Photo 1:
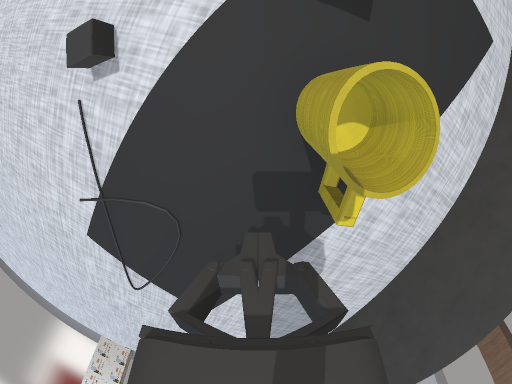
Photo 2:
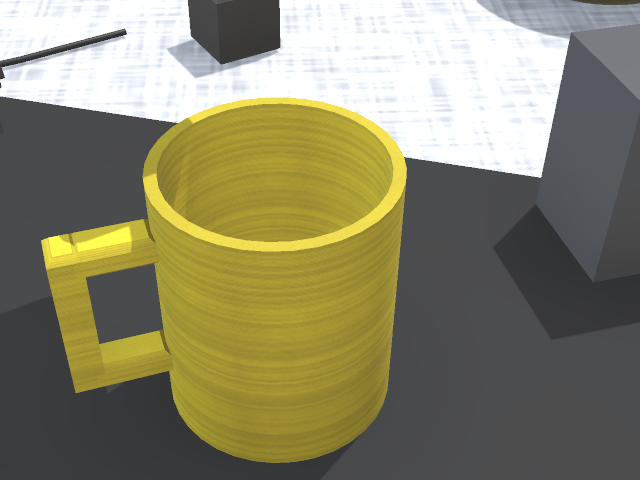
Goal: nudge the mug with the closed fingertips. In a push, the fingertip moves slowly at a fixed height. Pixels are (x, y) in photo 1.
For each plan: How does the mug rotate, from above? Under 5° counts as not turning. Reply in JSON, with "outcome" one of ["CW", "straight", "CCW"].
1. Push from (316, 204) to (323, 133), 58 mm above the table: {"outcome": "CW"}
